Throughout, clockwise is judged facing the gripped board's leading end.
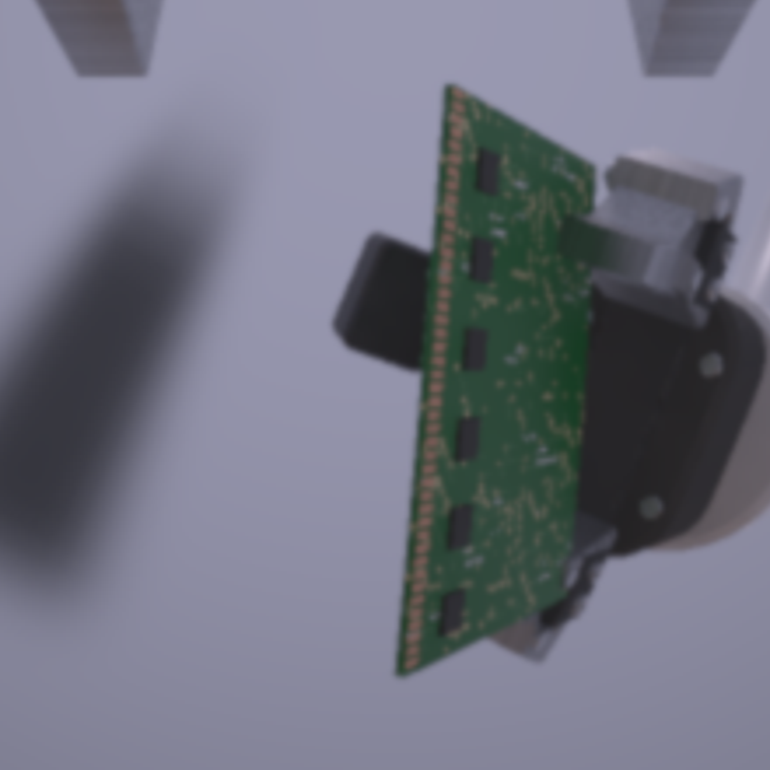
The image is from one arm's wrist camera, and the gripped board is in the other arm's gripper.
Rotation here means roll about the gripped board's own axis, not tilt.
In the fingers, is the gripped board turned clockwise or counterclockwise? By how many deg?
counterclockwise, 18°
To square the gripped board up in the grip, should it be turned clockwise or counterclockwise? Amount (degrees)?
clockwise, 18°
